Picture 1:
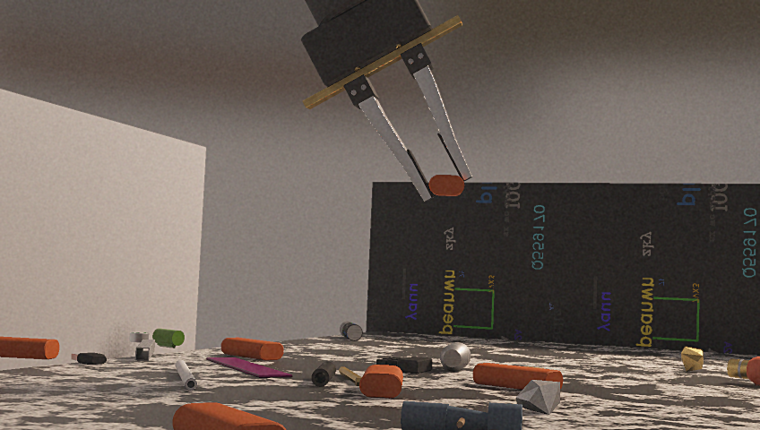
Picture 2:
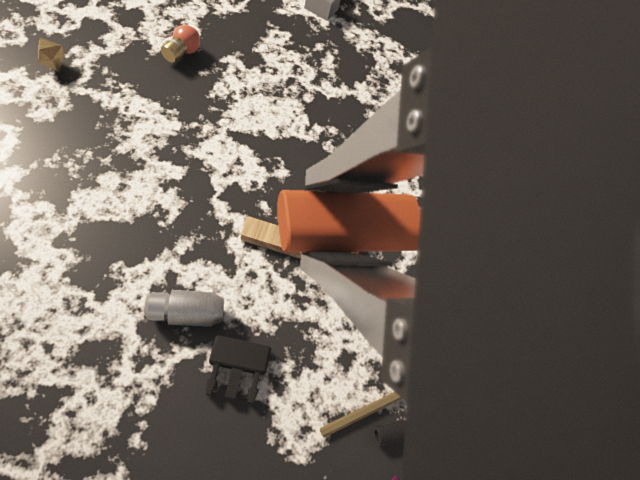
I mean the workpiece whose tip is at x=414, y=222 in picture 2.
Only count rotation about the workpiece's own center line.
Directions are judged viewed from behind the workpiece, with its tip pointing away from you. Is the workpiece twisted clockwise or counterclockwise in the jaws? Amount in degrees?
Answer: 30 deg counterclockwise
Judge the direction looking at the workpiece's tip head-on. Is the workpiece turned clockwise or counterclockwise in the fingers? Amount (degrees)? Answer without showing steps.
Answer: 30 deg clockwise
